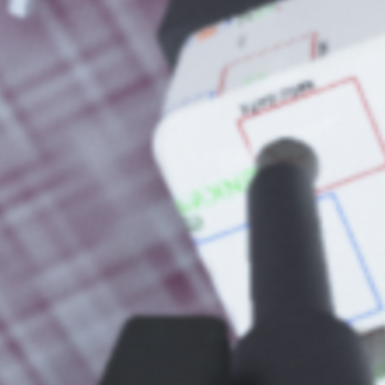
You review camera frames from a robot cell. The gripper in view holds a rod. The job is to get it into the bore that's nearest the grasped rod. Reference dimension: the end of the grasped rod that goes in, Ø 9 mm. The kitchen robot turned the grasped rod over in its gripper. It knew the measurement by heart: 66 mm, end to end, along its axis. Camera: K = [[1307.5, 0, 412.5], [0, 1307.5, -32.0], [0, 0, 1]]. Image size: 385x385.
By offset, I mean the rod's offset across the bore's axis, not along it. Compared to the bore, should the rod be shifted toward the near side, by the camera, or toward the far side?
Toward the far side, 6.1 mm.

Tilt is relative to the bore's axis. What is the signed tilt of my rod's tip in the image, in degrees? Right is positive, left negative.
-5°

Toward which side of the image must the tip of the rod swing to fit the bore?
Right
